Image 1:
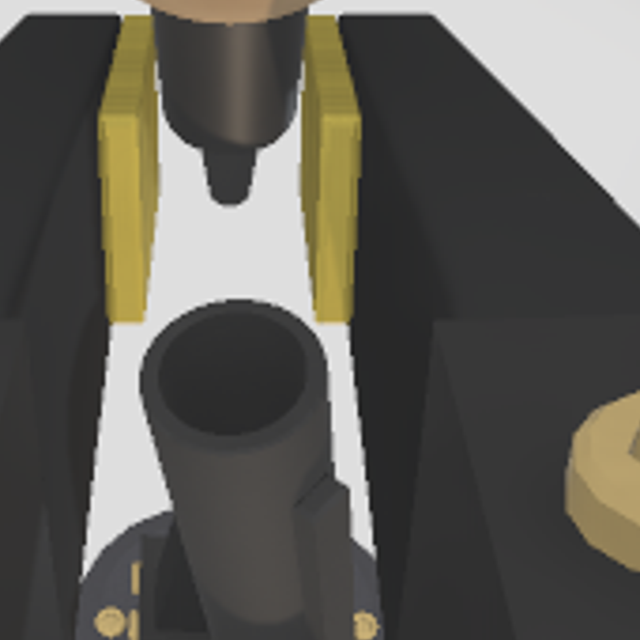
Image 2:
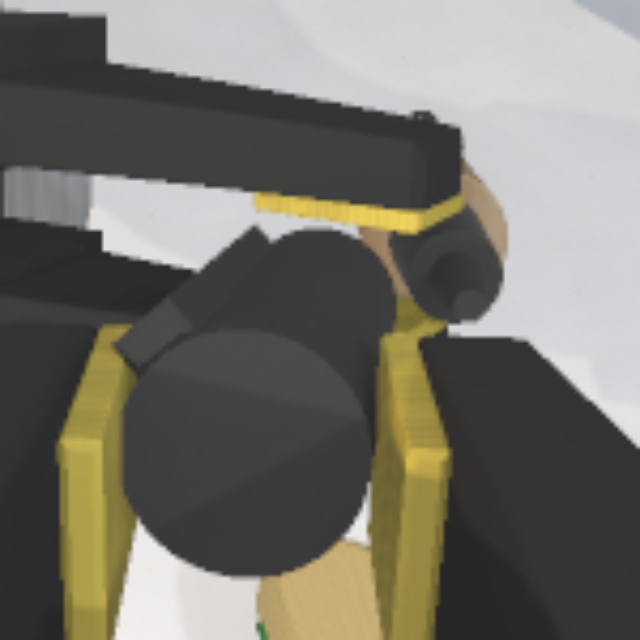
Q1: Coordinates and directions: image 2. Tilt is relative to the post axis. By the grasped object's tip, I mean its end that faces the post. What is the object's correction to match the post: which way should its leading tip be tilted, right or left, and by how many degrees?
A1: Left, 4.5 degrees
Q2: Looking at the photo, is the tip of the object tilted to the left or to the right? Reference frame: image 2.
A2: To the right.
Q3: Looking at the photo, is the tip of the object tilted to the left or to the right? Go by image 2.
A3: To the right.
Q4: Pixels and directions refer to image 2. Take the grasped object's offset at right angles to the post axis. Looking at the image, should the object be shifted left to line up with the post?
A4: No
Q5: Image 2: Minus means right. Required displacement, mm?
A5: -14 mm
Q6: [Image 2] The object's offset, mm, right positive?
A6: -14 mm
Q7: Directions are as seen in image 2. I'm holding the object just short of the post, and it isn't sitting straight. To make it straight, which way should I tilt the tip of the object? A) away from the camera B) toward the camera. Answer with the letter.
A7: B
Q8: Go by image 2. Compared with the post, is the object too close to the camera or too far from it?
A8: Too close
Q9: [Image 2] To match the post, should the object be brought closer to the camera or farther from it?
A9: Farther
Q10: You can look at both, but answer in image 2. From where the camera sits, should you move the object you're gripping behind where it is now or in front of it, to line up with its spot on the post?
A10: Behind
